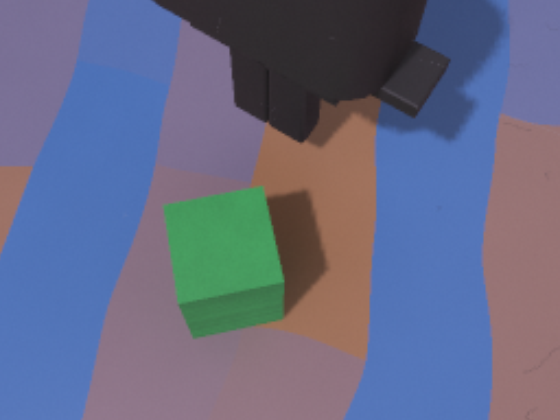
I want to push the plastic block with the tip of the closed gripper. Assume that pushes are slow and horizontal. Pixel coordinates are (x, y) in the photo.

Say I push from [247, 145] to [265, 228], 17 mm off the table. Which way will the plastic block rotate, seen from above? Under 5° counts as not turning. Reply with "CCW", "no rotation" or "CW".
CW
